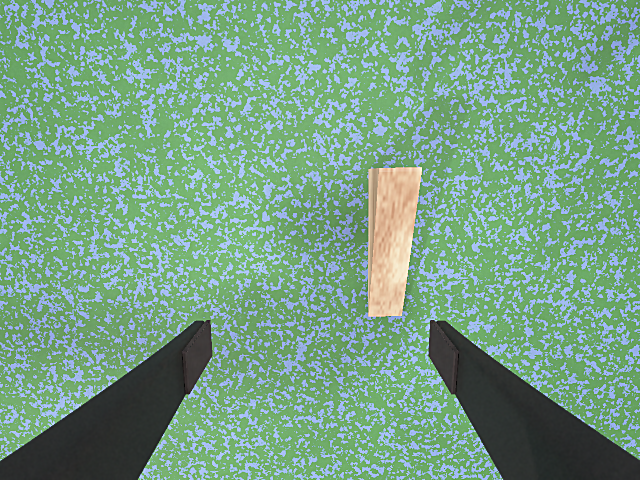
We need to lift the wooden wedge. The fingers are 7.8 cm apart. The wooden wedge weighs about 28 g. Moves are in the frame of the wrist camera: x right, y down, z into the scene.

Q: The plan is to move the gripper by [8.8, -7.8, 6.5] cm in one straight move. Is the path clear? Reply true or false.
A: false
